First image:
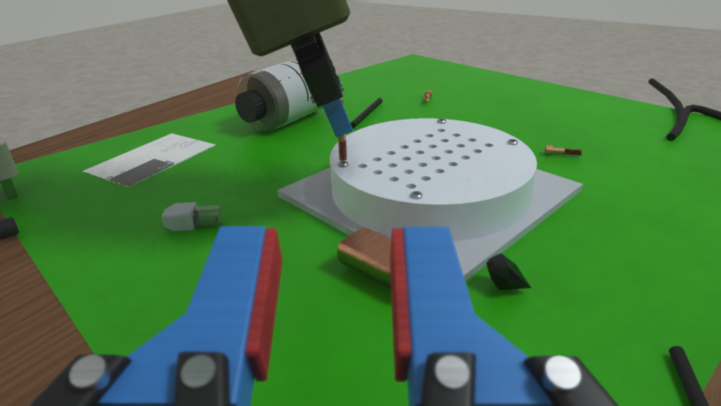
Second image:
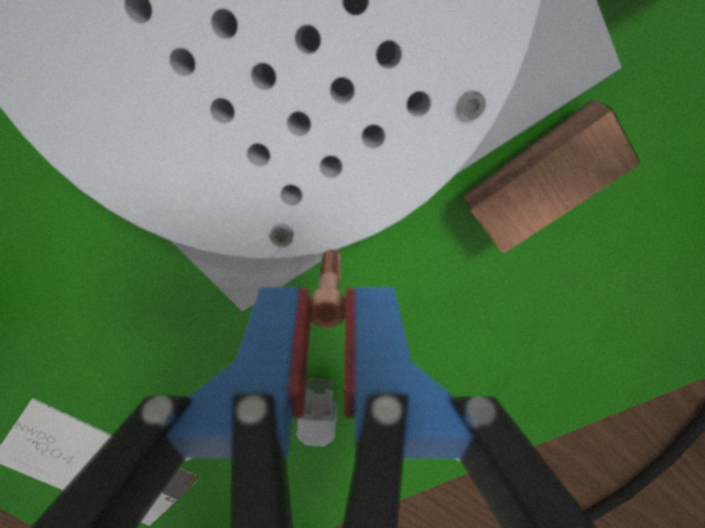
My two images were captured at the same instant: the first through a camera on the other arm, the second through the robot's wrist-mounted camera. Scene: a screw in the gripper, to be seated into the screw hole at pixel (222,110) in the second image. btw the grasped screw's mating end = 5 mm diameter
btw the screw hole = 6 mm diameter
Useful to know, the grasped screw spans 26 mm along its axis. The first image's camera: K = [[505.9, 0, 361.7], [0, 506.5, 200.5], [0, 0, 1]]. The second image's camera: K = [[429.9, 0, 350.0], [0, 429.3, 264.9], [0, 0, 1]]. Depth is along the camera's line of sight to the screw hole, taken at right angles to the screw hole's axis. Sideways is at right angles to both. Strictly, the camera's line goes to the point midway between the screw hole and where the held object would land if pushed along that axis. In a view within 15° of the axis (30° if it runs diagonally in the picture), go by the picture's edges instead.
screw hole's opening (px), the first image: (391, 152)
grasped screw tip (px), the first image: (343, 159)
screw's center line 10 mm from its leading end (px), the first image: (342, 143)
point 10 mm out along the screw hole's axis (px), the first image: (391, 138)
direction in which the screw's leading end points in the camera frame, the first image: [0.03, 0.87, 0.49]
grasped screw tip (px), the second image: (331, 256)
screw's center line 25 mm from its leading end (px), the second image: (327, 311)
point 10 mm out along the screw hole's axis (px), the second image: (210, 118)
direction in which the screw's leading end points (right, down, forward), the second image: [0.00, -0.48, 0.88]
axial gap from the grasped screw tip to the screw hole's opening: 10.8 mm
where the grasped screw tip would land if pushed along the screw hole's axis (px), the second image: (333, 239)
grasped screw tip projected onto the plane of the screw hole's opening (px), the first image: (343, 175)
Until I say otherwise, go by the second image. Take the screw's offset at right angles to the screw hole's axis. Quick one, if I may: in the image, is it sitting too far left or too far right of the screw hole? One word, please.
right
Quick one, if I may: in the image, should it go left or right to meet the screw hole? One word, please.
left
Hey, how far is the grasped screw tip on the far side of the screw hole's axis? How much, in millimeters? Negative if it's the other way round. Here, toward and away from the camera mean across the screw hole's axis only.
18.6
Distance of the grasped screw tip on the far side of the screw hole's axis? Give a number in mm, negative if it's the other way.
18.6
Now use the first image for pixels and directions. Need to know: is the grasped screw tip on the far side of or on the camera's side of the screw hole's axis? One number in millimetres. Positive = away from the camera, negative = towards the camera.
-31.7
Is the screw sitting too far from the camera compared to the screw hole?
No
